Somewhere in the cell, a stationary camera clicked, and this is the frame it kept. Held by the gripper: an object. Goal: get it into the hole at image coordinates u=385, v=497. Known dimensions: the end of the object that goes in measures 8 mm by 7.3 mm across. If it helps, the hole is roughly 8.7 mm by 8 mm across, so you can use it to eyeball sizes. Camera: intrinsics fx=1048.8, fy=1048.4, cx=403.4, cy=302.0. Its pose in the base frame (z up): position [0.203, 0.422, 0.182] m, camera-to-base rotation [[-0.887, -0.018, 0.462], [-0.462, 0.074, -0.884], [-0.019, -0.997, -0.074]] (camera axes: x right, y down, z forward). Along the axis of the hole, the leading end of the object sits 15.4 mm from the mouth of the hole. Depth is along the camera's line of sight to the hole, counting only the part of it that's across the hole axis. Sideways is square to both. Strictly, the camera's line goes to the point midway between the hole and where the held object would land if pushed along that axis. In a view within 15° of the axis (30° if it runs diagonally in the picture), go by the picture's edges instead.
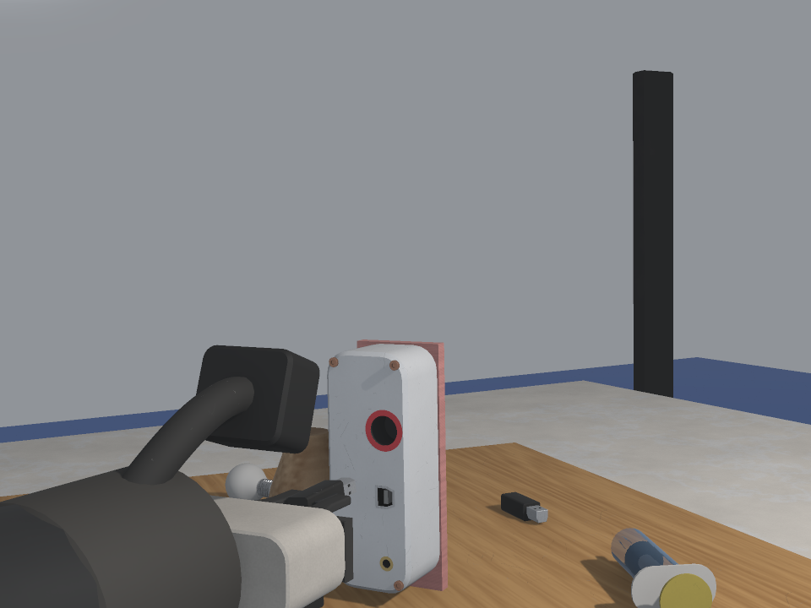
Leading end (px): [349, 485]
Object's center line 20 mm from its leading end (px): [325, 497]
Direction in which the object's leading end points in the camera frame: [0.50, -0.12, 0.86]
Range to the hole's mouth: 50.4 cm
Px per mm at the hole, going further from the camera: 1.8
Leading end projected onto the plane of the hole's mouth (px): [365, 478]
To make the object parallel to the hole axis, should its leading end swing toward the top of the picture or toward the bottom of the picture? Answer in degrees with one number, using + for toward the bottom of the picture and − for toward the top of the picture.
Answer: 1
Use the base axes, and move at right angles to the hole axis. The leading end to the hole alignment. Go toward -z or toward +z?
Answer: -z
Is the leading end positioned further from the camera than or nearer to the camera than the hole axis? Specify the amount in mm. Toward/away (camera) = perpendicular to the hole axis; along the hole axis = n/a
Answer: 5.3 mm further
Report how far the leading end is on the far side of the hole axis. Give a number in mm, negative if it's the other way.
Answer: 5.3
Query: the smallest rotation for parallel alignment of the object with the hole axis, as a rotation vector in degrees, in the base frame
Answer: [3, 0, 2]
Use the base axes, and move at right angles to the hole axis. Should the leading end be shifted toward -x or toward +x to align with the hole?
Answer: -x
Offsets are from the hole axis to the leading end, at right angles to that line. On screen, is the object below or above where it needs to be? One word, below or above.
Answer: above
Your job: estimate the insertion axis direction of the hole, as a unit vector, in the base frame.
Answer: [0.00, -1.00, 0.00]
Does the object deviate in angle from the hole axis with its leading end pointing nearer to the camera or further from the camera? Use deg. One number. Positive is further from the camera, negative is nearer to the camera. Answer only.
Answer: -3
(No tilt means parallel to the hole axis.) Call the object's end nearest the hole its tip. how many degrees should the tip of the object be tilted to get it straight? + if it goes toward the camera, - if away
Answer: -3°
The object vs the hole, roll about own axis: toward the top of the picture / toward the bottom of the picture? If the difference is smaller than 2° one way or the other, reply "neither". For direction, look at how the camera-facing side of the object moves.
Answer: Up
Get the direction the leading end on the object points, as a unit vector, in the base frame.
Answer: [-0.04, -1.00, 0.04]
